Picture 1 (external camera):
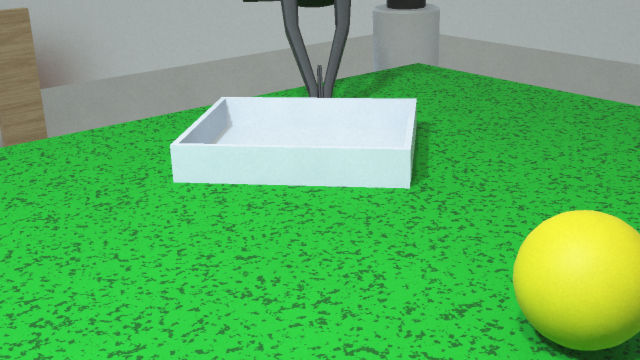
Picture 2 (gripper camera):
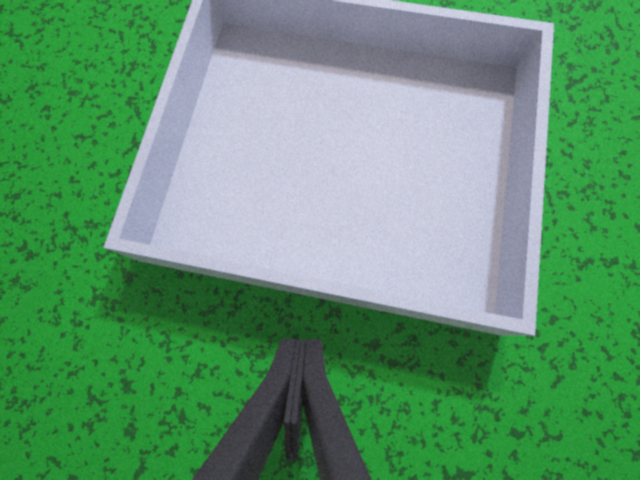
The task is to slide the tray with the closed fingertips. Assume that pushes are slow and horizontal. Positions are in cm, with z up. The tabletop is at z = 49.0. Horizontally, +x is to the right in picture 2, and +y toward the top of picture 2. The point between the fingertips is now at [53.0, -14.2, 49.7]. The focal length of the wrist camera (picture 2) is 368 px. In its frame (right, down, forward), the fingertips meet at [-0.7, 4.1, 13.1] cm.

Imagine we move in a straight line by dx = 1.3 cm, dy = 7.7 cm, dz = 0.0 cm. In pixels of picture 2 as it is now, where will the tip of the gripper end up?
[336, 156]

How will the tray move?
It slides along with almost no turn.

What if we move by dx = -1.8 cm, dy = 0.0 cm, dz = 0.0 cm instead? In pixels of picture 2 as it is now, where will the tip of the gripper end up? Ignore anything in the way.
[252, 354]

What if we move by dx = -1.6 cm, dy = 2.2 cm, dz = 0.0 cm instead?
[258, 292]
